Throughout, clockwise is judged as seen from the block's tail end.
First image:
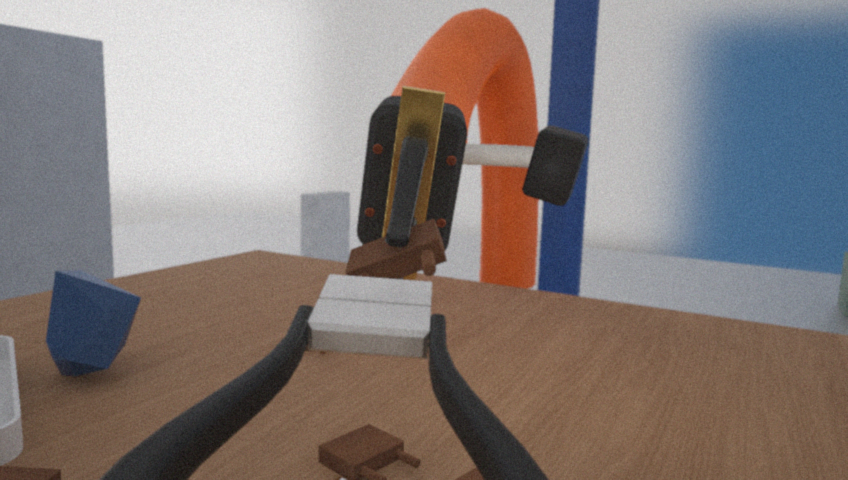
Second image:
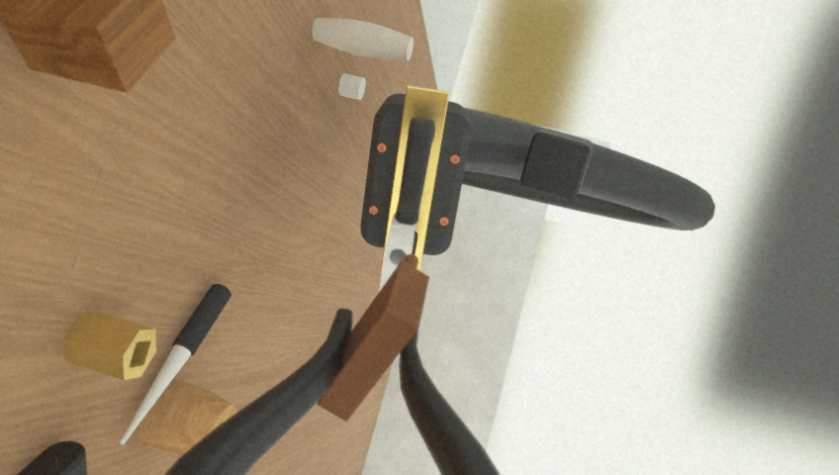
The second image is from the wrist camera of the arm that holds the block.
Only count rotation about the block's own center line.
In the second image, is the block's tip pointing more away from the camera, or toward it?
Away

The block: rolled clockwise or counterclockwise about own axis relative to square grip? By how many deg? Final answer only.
29 degrees clockwise

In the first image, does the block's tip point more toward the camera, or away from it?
Toward

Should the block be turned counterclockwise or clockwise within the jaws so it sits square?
Counterclockwise
